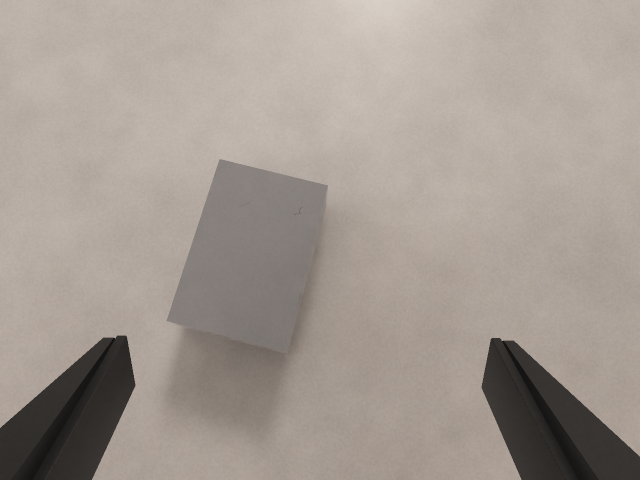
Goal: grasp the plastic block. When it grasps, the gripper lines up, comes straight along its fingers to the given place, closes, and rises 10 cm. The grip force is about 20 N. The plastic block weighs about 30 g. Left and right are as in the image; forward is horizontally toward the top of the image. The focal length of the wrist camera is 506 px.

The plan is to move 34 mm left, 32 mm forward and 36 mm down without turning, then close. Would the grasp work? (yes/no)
yes

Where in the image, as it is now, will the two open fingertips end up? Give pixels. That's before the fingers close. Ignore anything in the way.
(68, 254) and (324, 257)

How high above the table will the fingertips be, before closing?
12 mm
